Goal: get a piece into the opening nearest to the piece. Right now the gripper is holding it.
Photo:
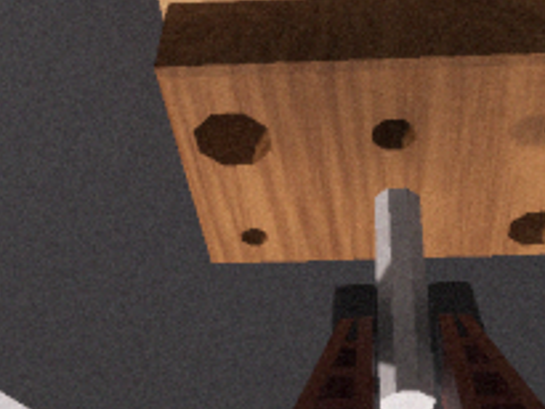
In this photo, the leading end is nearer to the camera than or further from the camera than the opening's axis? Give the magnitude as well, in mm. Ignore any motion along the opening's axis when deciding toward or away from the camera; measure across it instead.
further, 0.1 mm
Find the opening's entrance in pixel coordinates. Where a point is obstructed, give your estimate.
(393, 134)
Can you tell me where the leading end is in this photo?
(397, 202)
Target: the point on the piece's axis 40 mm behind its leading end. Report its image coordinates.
(405, 372)
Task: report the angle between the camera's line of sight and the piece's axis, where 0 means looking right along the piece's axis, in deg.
51 deg
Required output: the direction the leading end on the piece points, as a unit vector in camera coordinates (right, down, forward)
[0.00, -0.78, 0.63]
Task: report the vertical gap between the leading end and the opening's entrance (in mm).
19.8 mm
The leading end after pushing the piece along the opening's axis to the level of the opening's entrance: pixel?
(393, 135)
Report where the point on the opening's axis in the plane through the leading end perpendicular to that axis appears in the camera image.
(397, 202)
